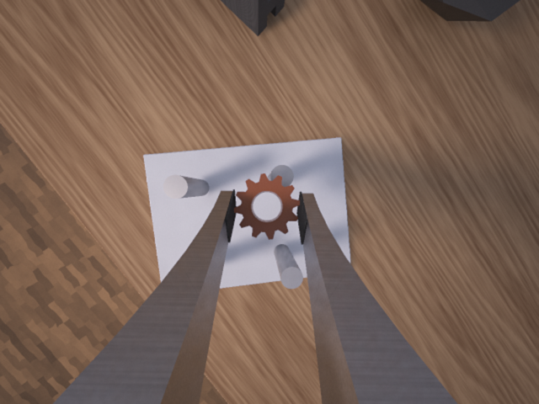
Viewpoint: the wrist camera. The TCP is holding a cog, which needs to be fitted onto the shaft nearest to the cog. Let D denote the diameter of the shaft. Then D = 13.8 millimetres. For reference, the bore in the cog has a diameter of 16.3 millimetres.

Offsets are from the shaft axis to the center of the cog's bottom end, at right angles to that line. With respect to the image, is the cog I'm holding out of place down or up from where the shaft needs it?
down
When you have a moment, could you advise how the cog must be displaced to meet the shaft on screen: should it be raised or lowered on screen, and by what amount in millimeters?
Raised, 17 mm
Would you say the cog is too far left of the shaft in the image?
Yes
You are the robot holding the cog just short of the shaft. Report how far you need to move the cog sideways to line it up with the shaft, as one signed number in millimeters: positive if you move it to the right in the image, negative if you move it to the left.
+9 mm
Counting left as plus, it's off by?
9 mm
